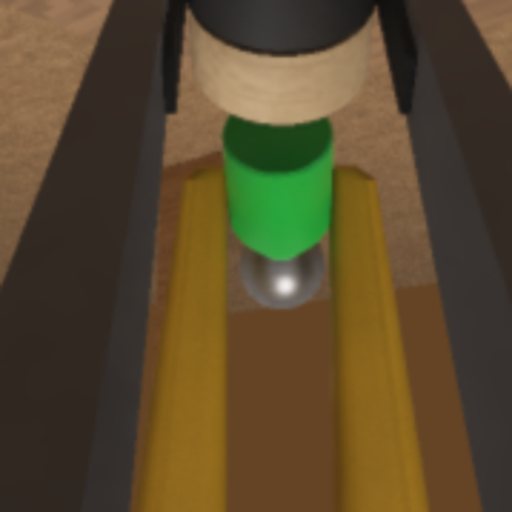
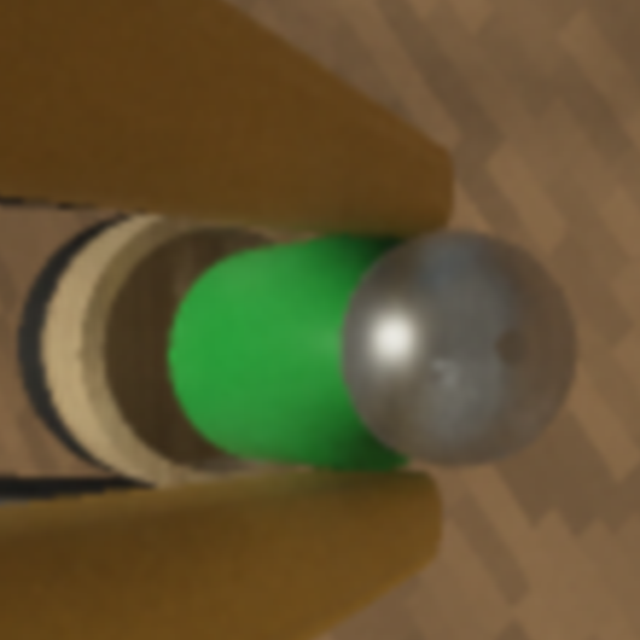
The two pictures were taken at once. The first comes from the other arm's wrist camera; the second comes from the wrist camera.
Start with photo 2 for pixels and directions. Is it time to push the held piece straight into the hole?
Yes. It's lined up and straight, so guide it straight in.
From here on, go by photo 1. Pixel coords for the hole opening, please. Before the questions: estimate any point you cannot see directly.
(279, 57)
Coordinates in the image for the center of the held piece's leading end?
(277, 131)
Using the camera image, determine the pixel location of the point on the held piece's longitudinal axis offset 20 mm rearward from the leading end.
(279, 210)
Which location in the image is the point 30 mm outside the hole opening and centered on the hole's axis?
(276, 187)
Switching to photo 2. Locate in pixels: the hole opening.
(222, 350)
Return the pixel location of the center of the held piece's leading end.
(270, 355)
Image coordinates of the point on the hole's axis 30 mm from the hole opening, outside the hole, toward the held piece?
(353, 358)
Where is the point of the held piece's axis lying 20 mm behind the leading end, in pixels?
(366, 352)
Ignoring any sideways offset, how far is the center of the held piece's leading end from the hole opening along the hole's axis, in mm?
14.9 mm
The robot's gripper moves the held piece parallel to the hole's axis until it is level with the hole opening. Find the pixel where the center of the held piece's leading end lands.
(211, 351)
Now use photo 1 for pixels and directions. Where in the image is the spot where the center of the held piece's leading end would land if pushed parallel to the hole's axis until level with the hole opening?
(278, 62)
